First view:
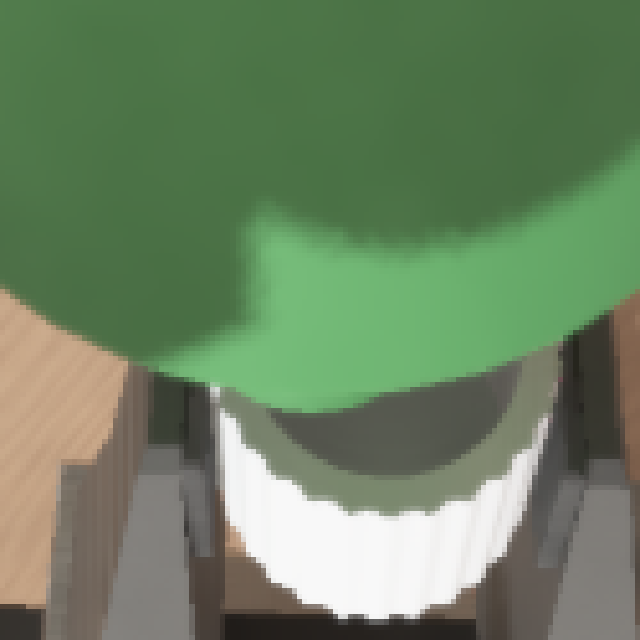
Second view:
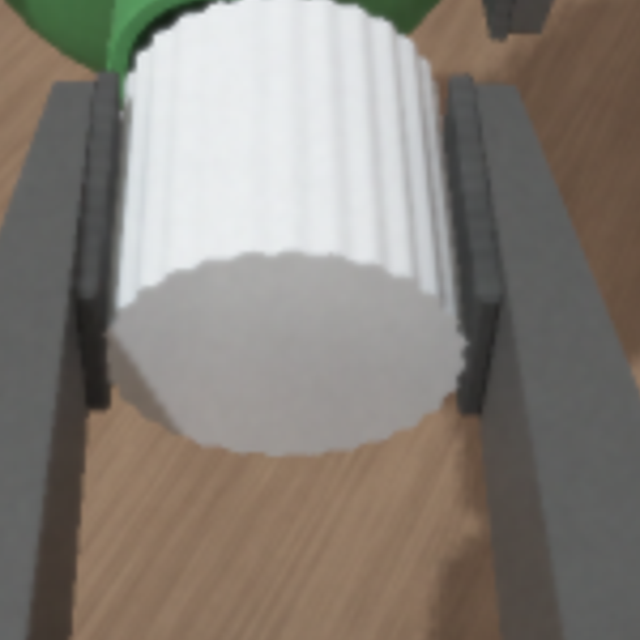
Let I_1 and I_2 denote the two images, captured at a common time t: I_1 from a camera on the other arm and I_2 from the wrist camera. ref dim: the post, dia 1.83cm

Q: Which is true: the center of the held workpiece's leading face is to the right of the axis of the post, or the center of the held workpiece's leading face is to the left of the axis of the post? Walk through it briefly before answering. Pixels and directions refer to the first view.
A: Leading end at (384, 330), post at (310, 293)
Gap along the axis ≈ 4.4 mm
Pushed straight on, it lands at (386, 293)
Its miss has a component of 75.6 px right
Scale that way ≈ 14.28 px/mm
Offset = 75.6 / 14.28 = 5.3 mm
Final answer: Right
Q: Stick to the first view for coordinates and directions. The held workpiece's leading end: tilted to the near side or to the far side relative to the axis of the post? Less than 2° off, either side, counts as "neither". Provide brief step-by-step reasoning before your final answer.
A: Leading end at (384, 330)
20 mm back along its center line: (374, 430)
If it were straight, that would be at (376, 480)
The difference has a component of 47.0 px to the far side
At about 12.17 px/mm, that's 47.0 / 12.17 = 3.9 mm
Its rear end leans asin(3.9 / 20) = 11° that way, so its leading end points to the near side
Final answer: Near side
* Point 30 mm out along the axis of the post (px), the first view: (307, 518)
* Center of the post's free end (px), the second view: (216, 72)
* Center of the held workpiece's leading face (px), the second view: (280, 106)
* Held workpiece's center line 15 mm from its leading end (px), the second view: (282, 259)
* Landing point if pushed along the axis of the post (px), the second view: (279, 74)
